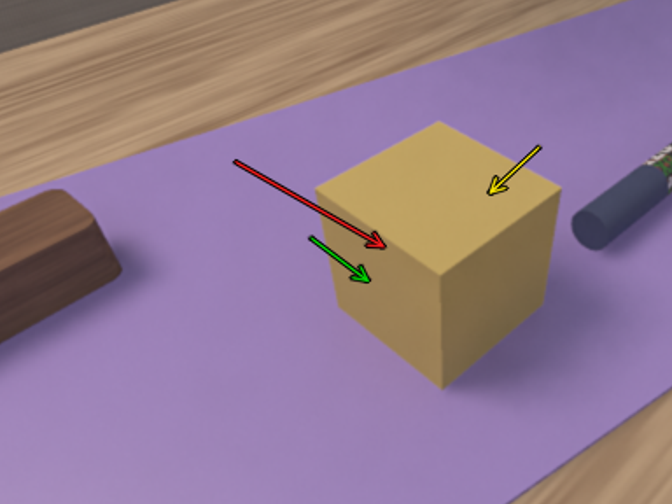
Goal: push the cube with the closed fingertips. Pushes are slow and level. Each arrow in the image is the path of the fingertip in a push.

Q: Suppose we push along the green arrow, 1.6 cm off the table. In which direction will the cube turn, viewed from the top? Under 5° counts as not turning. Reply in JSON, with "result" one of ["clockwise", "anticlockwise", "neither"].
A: {"result": "anticlockwise"}
